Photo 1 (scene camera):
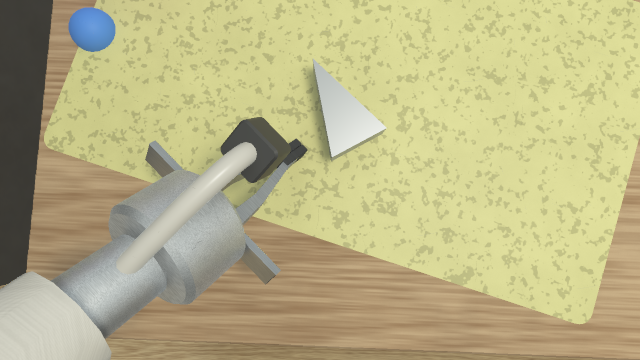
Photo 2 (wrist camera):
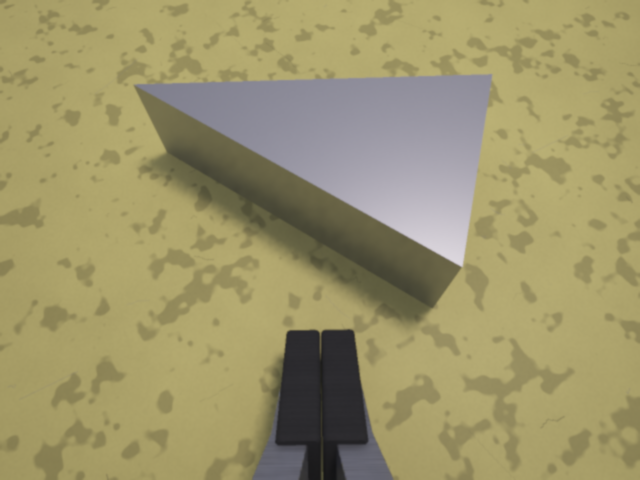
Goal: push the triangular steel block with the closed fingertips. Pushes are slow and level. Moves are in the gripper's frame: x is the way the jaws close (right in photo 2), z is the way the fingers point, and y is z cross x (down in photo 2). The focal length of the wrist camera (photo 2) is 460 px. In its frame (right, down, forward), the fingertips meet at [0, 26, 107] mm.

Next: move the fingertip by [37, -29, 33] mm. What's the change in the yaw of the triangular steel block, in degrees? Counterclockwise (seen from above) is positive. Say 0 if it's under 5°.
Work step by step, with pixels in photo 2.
The push goes from [320, 352] to [454, 189].
In photo 2, it goes mostly up.
The center of mass is at [352, 167]. Projected to the push's height, it's at [351, 179].
The push's line passes right of the center of mass.
Pushing up, right of the center of mass, turns it counterclockwise.
Answer: 44
